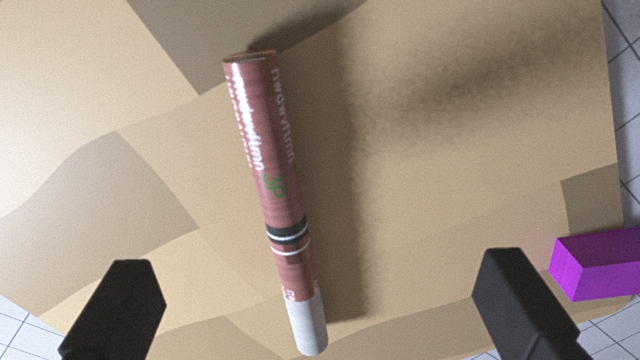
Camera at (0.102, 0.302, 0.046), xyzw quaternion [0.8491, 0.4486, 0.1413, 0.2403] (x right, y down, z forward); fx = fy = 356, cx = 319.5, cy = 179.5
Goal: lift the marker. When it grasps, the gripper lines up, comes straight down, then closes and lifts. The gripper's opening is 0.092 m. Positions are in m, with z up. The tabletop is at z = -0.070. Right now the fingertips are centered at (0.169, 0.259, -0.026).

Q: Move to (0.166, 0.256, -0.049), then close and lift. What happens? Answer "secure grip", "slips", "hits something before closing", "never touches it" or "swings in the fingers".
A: never touches it

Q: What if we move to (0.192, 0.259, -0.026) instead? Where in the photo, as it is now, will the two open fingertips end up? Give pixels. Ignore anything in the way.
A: (216, 325) and (503, 315)
